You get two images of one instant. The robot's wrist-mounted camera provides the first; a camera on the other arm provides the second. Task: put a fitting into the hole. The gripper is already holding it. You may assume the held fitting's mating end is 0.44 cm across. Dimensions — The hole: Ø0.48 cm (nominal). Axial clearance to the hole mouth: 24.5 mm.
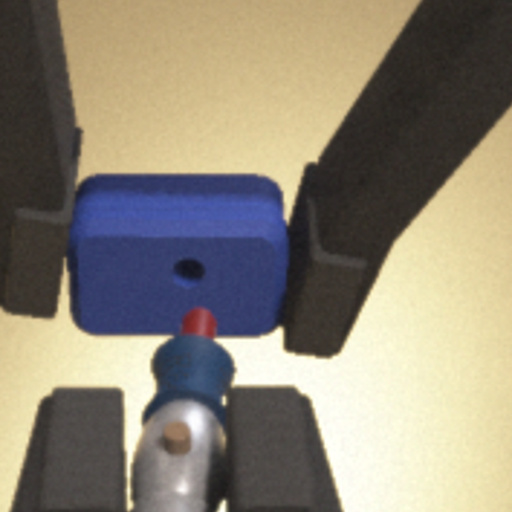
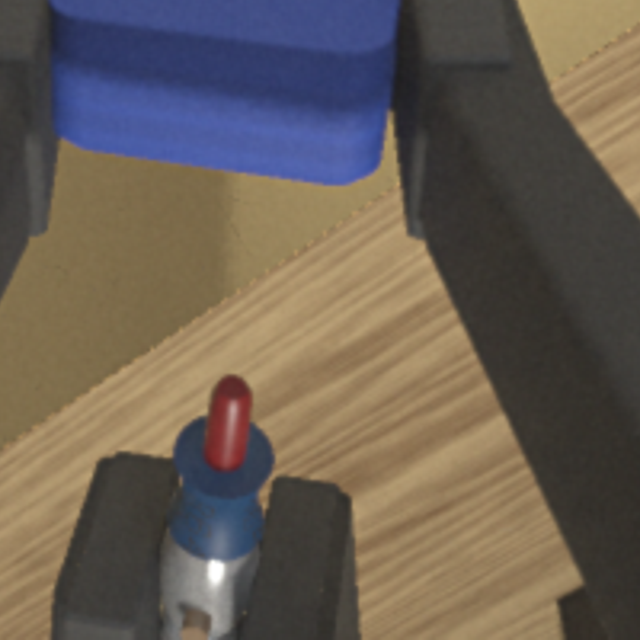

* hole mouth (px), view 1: (188, 272)
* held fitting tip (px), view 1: (199, 317)
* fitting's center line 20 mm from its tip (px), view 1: (185, 422)
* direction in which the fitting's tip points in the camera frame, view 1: [0.10, -0.58, 0.81]
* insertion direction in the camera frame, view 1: [0.03, -0.53, 0.85]
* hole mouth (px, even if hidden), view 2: (238, 133)
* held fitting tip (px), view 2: (232, 386)
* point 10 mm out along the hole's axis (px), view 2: (234, 214)
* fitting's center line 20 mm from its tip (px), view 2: (215, 516)
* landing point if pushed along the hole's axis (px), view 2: (242, 188)
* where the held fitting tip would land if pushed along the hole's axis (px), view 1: (201, 222)
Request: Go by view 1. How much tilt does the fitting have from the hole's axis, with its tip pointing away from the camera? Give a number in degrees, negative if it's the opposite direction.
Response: -4
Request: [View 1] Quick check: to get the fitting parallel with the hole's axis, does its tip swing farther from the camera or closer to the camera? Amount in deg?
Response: 4 degrees farther
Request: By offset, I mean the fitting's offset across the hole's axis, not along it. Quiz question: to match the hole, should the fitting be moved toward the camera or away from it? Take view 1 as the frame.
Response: Away from it
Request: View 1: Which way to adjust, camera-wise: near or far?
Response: Far.
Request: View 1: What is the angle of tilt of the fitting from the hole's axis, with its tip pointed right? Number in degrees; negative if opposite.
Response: +4
